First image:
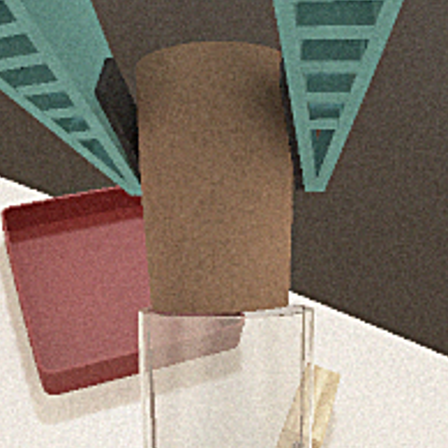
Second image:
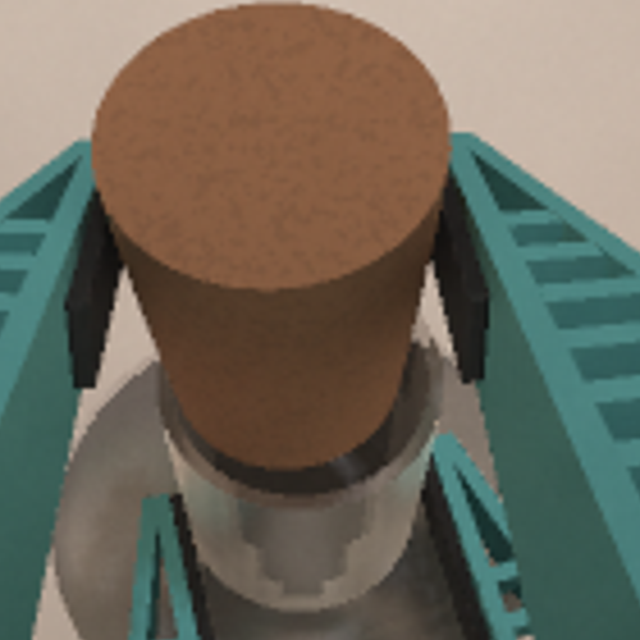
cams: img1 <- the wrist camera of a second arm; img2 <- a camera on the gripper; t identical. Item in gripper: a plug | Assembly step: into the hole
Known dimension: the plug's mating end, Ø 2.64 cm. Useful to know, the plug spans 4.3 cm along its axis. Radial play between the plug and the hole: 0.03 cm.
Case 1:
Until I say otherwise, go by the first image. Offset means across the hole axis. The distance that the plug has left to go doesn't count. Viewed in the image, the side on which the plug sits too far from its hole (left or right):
Left

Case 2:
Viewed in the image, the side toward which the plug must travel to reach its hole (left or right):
Right

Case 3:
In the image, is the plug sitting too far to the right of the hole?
No

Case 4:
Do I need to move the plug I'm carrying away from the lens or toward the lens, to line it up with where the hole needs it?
I need to move it toward the lens.

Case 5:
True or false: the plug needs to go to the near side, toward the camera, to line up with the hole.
True
